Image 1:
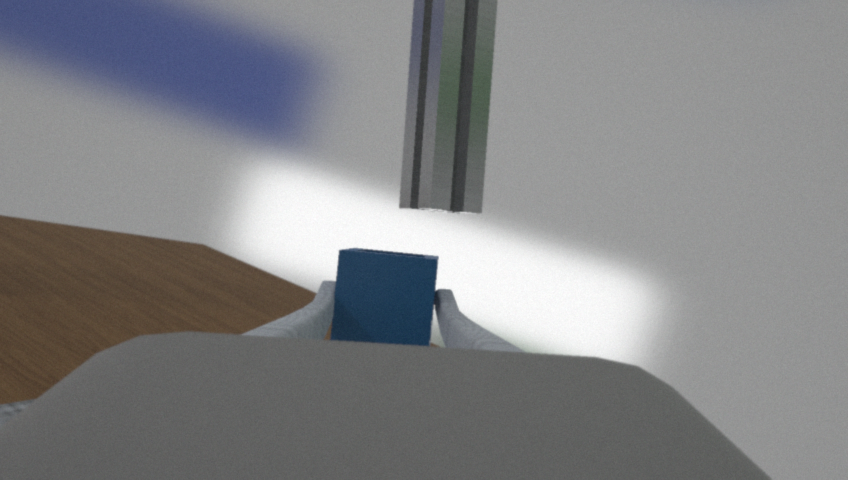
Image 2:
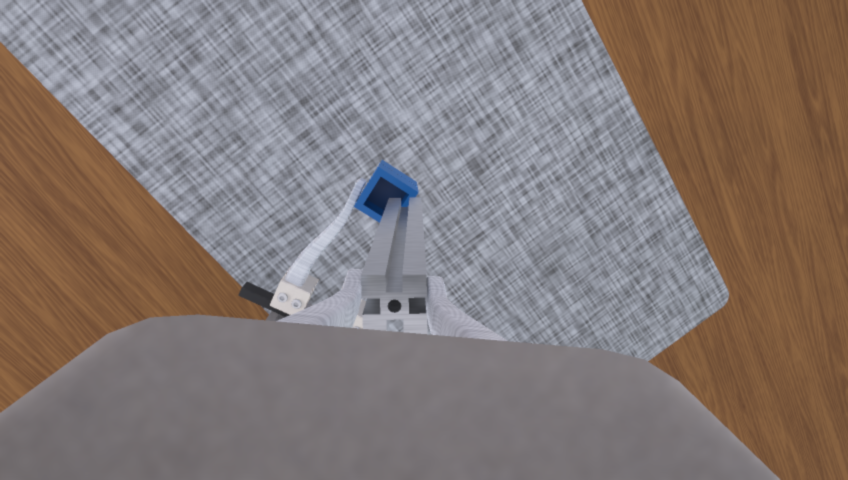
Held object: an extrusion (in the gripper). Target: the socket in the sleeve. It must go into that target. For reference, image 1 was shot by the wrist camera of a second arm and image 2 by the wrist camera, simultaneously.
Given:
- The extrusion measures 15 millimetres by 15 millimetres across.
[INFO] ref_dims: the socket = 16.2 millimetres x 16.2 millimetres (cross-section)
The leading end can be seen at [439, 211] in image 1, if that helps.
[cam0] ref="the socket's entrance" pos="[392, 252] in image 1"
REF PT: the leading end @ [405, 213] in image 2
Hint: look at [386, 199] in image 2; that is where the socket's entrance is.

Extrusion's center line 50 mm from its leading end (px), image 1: [454, 10]
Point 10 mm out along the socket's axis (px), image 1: [396, 212]
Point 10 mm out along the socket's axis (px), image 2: [385, 202]
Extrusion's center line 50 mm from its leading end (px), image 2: [403, 234]
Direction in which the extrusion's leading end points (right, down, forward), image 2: [-0.02, -0.21, 0.98]
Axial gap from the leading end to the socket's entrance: 12 mm
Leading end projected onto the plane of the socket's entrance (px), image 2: [405, 209]
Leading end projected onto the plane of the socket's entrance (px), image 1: [435, 257]

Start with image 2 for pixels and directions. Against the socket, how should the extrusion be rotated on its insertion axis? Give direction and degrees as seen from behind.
Clockwise 34°

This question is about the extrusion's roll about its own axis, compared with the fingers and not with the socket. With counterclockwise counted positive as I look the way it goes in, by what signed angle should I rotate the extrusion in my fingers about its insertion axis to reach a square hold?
-7°

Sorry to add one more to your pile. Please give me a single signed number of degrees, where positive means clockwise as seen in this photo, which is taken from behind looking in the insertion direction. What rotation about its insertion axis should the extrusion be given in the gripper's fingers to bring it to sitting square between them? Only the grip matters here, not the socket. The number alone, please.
7

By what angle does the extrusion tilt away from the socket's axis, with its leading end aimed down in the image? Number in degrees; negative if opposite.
1

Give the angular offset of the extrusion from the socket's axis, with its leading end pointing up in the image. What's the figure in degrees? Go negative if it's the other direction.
-1

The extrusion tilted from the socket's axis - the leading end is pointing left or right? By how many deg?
Right, 1 deg

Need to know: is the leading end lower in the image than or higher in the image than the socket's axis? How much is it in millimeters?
Lower, 5 mm

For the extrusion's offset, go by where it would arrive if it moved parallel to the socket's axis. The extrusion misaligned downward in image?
Yes

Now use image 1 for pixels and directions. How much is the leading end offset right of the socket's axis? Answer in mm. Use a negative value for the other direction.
11

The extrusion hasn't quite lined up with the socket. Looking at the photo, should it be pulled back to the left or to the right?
It should be pulled back to the left.
